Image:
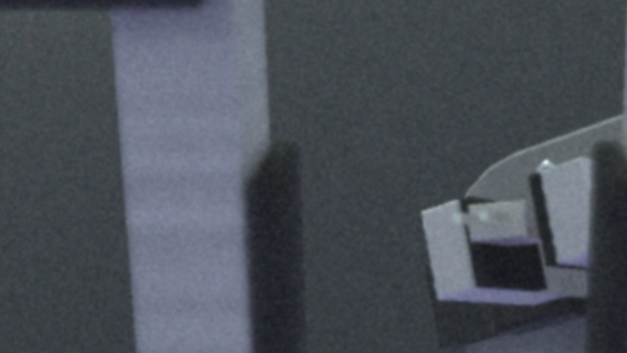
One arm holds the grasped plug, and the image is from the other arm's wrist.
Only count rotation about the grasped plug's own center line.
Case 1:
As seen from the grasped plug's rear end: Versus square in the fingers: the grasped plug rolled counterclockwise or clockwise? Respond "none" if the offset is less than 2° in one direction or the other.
Counterclockwise
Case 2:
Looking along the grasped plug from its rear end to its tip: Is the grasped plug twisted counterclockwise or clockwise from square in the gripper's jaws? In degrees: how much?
11° counterclockwise
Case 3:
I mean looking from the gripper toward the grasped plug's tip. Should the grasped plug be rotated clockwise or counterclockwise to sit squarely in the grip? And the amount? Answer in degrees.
11° clockwise
